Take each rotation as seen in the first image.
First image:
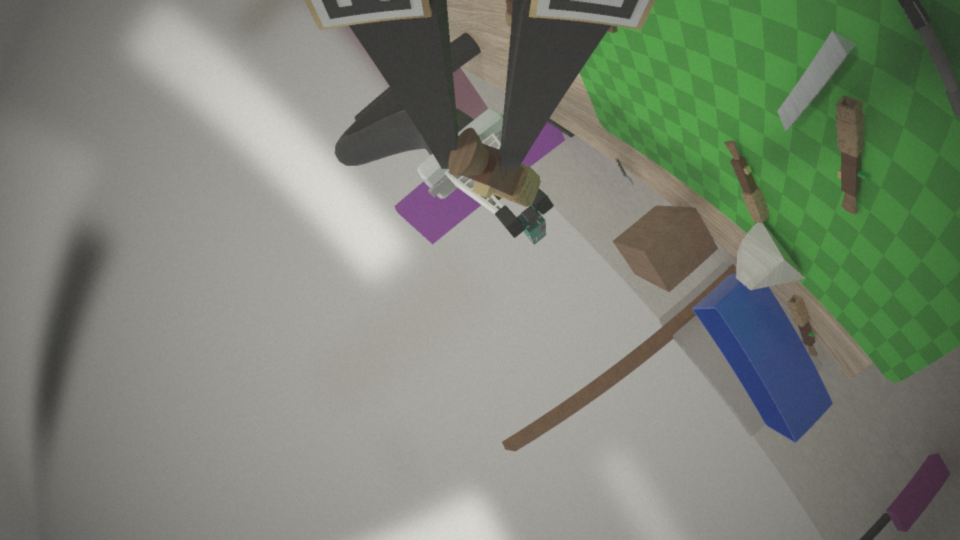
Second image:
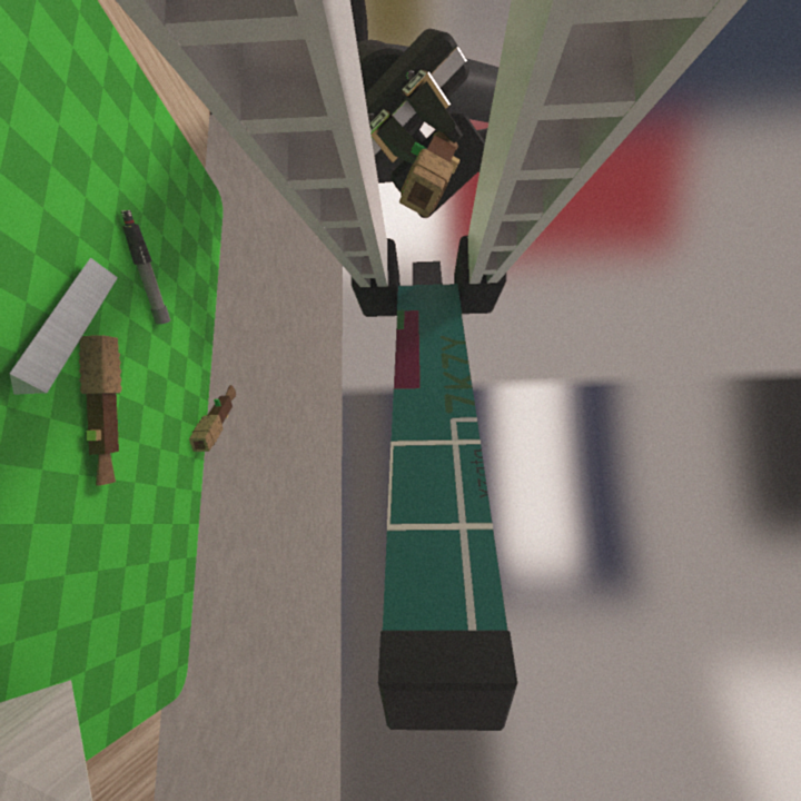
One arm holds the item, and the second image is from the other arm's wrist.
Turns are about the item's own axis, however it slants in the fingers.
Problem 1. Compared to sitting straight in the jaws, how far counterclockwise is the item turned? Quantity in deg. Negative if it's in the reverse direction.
-23
